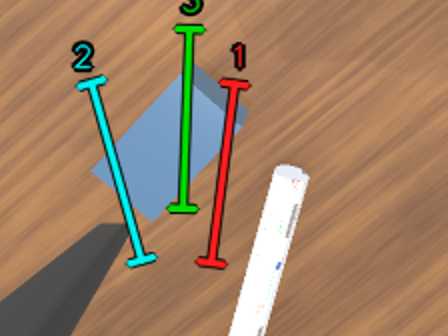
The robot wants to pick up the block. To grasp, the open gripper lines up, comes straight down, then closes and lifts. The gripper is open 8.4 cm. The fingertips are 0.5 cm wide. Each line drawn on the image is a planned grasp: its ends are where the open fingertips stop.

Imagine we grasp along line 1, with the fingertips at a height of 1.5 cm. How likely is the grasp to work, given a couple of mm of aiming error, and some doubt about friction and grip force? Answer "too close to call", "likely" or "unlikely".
unlikely
